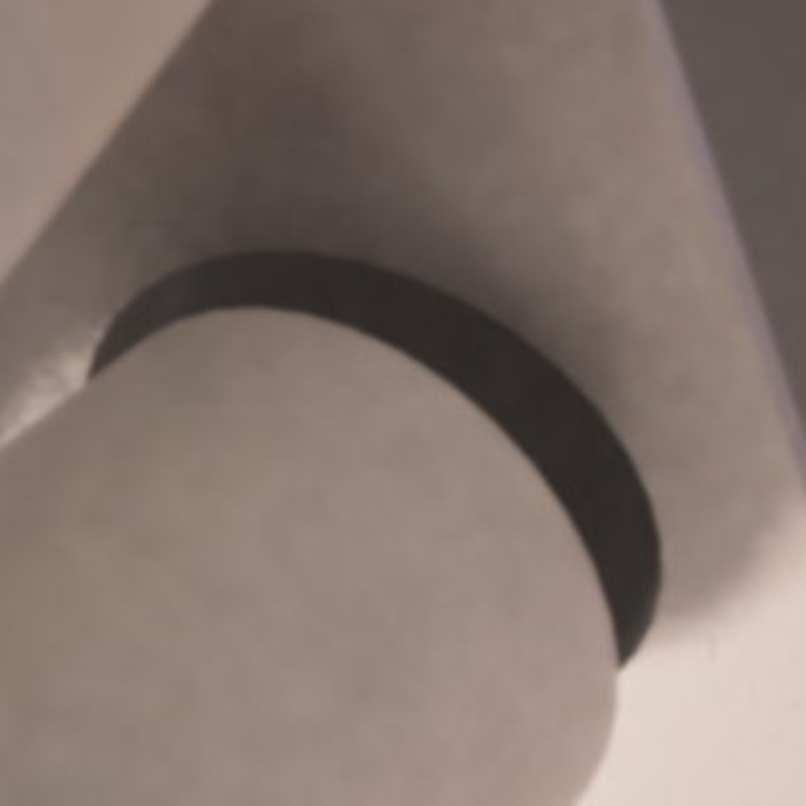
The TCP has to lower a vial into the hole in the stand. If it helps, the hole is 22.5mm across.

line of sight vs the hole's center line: 45°
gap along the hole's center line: 4 mm
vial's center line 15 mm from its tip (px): [116, 782]
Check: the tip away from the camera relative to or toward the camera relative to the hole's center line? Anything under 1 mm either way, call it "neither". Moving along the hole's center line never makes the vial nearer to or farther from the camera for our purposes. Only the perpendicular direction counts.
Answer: neither
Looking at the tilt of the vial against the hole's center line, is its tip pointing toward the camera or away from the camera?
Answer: away
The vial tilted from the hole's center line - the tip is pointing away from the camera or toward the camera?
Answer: away
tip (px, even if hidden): [344, 570]
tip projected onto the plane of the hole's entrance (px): [378, 502]
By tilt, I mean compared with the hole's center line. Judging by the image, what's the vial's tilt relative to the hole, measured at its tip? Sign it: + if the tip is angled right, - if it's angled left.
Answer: 13°
